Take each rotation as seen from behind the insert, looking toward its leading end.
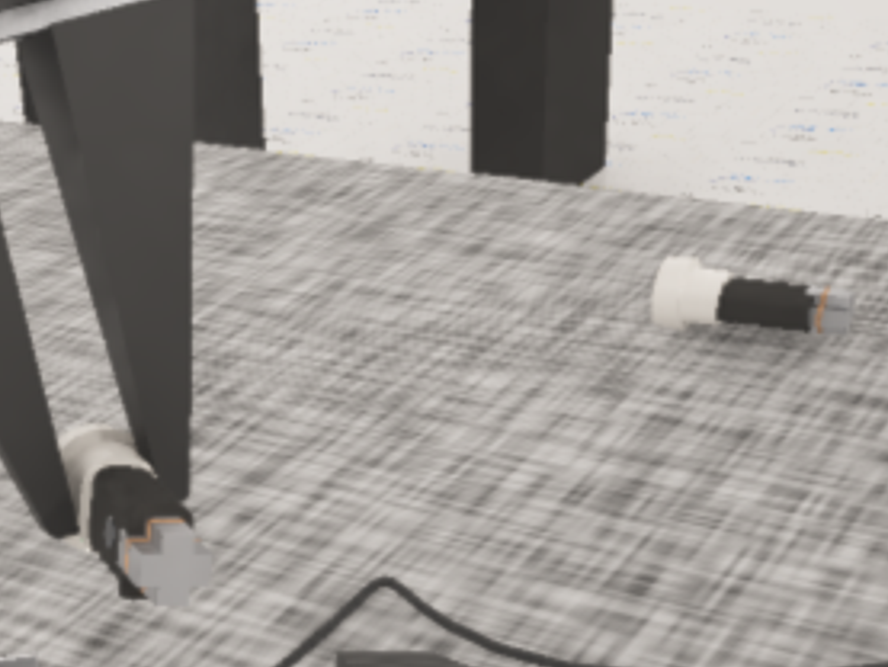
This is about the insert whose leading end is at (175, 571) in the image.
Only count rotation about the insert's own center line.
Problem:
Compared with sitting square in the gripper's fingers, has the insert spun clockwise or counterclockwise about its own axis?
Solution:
Counterclockwise

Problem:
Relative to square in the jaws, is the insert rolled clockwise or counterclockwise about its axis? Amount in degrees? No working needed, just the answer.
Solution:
Counterclockwise, 18 deg
